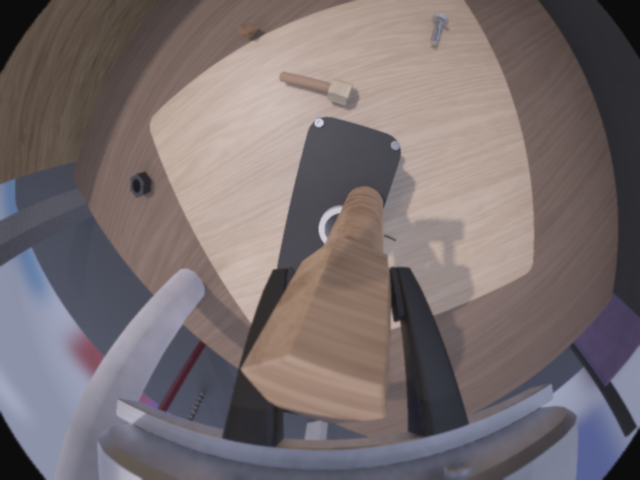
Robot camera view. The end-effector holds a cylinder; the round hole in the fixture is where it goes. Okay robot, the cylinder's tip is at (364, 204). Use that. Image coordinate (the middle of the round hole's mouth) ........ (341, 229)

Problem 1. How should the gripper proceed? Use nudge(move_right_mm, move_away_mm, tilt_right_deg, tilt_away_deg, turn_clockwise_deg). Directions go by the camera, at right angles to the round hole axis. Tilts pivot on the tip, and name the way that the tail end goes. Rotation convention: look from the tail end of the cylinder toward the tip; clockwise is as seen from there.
nudge(-15.3, 15.2, 9, -4, 0)

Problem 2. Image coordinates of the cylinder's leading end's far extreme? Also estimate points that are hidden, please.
(366, 221)

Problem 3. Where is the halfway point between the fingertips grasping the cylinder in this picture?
(342, 271)

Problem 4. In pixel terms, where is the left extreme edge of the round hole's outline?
(324, 231)

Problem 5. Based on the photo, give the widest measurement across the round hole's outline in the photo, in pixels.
35 px

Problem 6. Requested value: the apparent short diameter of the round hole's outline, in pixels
33 px

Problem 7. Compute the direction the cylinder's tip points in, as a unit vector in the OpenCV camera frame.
[0.23, -0.46, 0.86]

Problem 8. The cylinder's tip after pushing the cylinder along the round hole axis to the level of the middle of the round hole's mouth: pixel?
(364, 203)
